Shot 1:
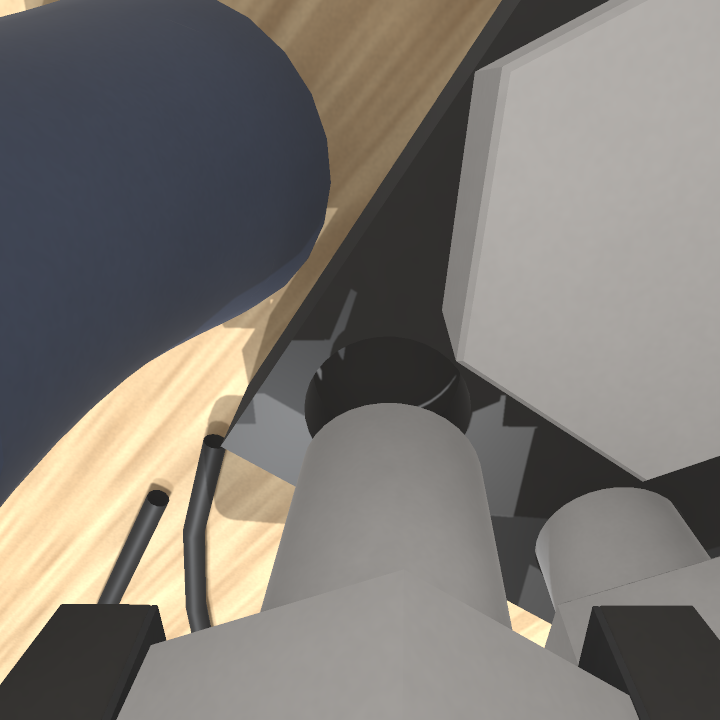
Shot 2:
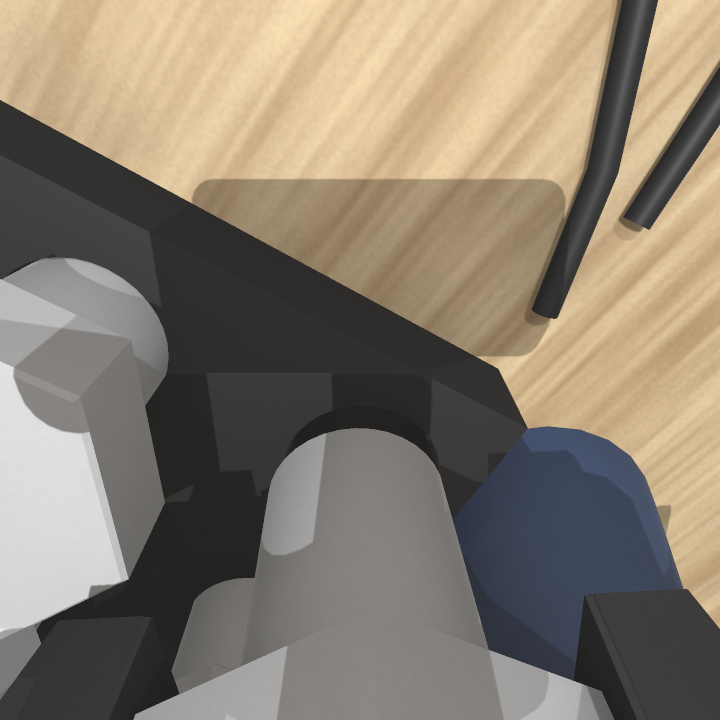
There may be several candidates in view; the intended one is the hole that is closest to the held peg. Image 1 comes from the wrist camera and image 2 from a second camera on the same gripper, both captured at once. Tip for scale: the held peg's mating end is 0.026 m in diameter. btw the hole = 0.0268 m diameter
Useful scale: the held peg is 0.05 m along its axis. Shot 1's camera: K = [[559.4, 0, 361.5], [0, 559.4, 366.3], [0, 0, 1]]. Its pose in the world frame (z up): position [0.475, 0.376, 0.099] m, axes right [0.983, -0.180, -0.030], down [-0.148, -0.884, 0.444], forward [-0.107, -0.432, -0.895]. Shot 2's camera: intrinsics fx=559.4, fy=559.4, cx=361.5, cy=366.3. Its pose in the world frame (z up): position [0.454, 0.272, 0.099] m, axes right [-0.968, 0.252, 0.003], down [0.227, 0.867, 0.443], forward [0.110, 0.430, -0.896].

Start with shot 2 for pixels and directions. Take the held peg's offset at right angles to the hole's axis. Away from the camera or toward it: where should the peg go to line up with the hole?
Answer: Away from it

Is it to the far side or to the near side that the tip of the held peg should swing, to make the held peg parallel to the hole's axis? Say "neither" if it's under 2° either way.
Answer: neither

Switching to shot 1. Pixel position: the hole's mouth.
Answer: (387, 412)

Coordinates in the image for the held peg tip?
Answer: (390, 480)

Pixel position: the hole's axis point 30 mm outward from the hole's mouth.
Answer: (389, 550)

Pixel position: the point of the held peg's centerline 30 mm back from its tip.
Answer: (382, 674)

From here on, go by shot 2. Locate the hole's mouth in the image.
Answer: (361, 473)

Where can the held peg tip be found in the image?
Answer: (356, 502)

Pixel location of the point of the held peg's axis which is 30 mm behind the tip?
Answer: (367, 700)

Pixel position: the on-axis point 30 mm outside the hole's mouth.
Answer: (362, 623)

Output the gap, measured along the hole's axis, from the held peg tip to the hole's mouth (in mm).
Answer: 12.3 mm

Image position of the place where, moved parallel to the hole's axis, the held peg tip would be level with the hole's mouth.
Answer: (357, 454)

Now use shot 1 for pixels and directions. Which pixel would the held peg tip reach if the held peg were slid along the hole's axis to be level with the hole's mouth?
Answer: (389, 434)

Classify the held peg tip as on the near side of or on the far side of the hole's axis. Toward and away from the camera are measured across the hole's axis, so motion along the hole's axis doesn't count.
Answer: Far side
